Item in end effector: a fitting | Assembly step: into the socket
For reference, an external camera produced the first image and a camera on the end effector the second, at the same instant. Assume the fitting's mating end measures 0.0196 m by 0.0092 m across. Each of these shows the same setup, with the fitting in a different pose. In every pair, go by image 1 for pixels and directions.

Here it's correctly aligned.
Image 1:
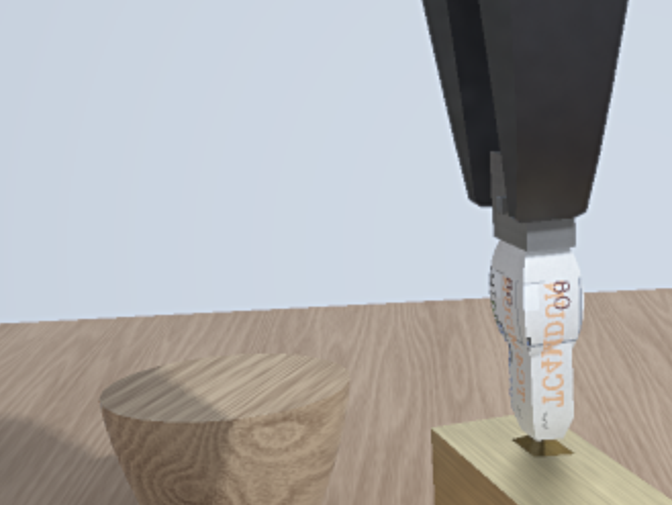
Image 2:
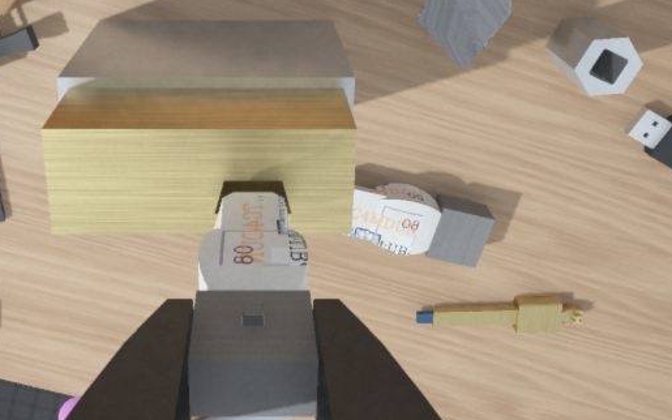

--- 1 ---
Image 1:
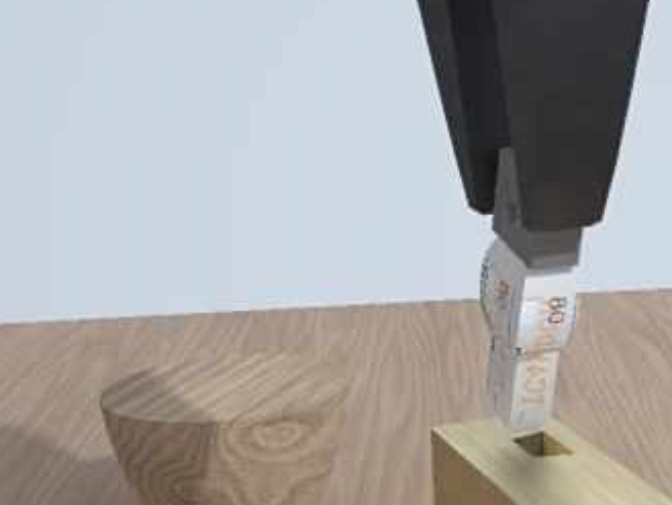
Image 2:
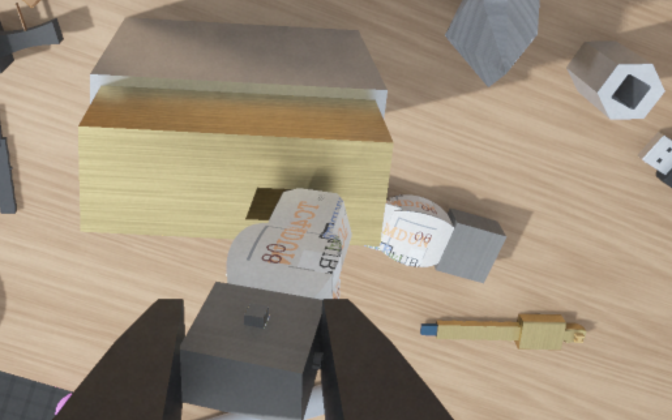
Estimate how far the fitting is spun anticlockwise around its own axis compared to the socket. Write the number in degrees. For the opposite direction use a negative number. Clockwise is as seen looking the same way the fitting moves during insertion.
3
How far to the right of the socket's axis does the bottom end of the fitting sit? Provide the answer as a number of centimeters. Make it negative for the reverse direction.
-0.65
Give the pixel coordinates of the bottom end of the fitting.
(512, 420)
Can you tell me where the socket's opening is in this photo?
(540, 445)

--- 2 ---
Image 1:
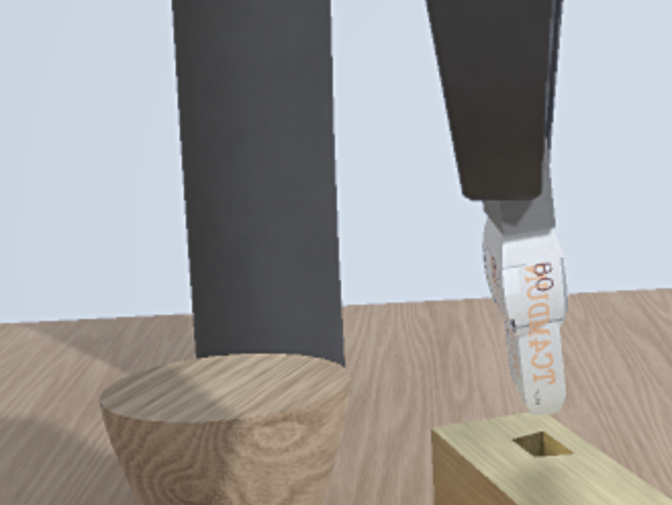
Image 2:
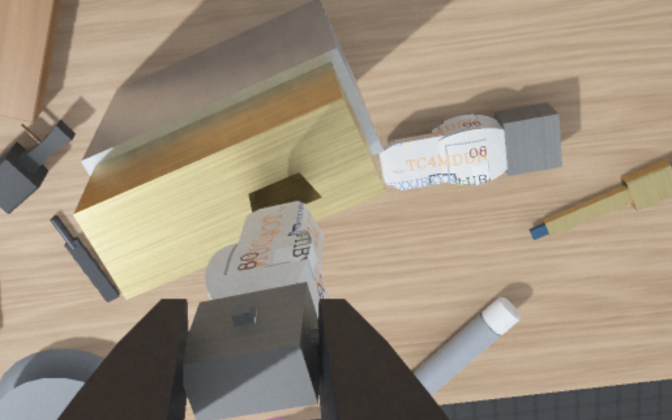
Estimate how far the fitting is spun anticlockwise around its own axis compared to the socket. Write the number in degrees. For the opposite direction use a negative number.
-9
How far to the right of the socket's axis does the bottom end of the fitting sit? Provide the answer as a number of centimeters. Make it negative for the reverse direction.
0.00
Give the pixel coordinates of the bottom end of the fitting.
(539, 405)
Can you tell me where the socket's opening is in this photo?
(540, 445)

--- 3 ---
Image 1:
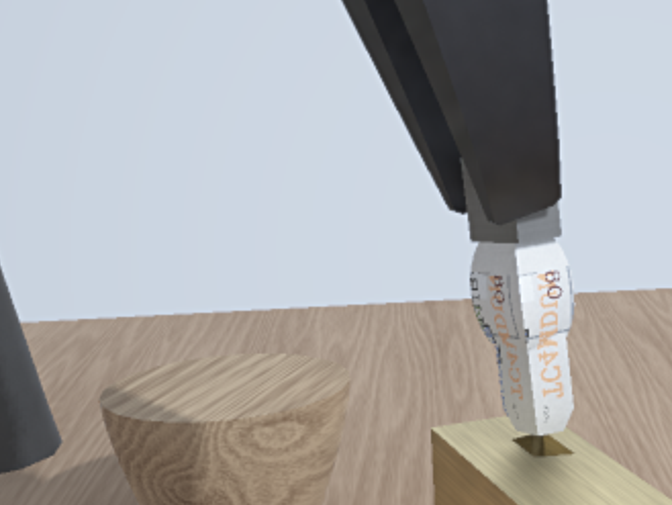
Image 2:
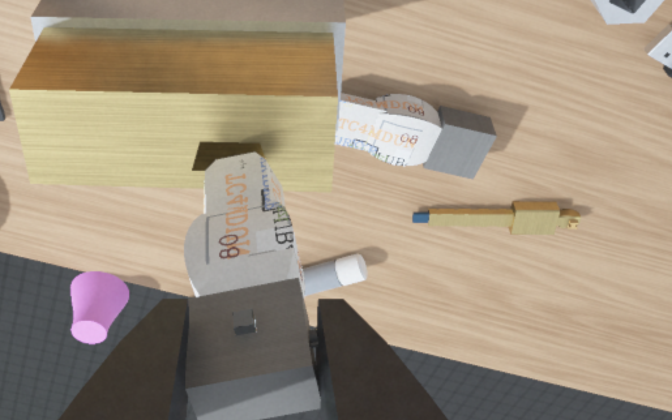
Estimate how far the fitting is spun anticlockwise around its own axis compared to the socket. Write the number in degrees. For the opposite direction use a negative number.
11
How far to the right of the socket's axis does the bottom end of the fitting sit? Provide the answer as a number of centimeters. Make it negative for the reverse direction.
-0.06
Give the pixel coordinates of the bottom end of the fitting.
(537, 430)
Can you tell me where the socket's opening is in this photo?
(540, 445)

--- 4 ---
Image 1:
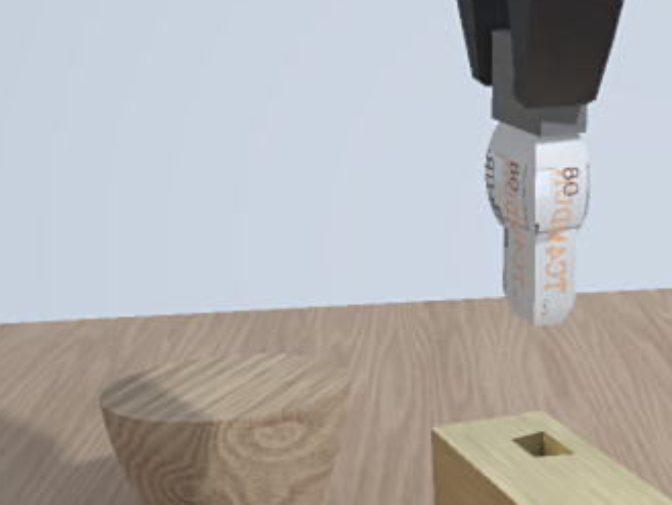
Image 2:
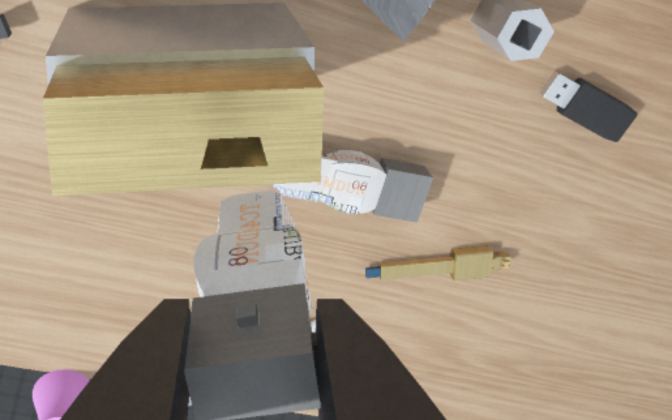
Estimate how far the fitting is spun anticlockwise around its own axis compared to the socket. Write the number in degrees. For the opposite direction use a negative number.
9
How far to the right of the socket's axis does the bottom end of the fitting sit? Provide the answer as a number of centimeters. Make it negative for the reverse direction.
-0.03
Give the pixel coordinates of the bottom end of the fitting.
(535, 317)
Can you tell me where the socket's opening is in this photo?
(540, 445)

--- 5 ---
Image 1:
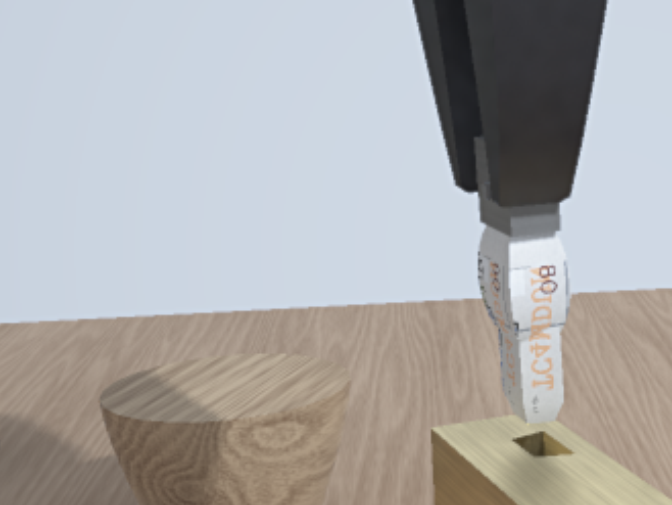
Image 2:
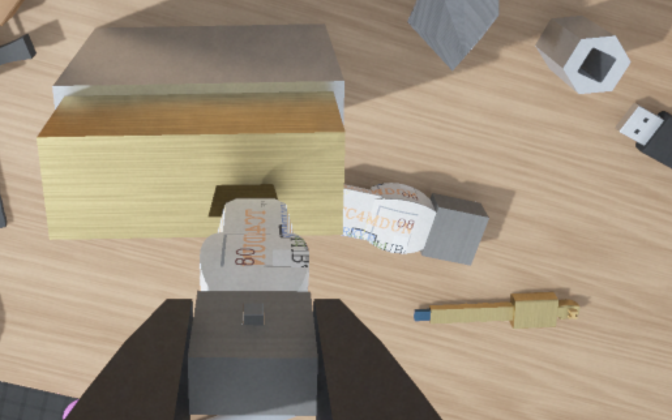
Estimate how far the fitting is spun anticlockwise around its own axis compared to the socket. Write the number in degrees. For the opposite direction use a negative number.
-1
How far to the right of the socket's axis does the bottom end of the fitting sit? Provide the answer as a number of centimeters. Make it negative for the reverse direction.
-0.18
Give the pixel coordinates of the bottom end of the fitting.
(532, 415)
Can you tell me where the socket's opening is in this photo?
(540, 445)
